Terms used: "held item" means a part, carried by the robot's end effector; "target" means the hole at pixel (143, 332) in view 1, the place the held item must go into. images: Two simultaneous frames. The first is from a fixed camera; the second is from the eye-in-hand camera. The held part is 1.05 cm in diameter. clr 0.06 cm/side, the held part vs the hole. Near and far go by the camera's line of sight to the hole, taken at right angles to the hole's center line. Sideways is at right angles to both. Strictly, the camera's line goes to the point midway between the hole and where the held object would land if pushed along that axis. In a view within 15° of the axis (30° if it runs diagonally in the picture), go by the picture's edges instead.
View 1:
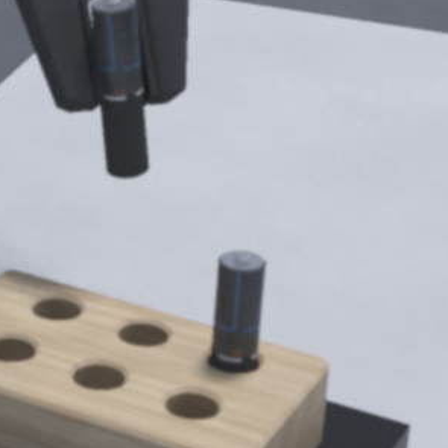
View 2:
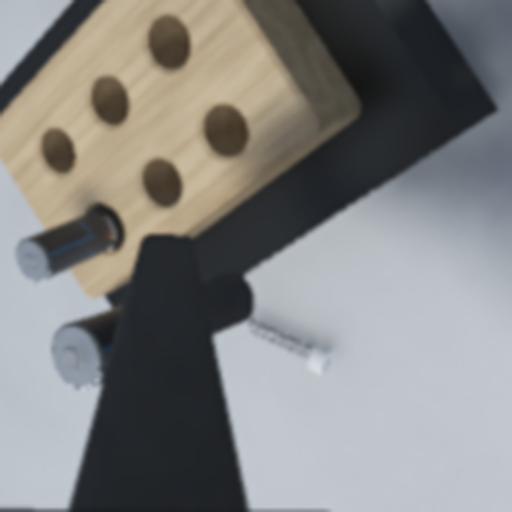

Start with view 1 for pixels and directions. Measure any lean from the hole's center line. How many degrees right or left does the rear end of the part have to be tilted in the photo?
7.4° right.
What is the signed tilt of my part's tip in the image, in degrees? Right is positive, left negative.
7.4°
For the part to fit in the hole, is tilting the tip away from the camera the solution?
No
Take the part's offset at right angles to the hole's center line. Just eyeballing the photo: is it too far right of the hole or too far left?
It's too far left.
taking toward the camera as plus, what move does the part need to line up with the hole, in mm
+36.4 mm
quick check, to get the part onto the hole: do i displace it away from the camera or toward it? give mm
toward the camera, 36.4 mm
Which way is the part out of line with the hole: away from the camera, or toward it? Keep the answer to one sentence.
It is out of line away from the camera.
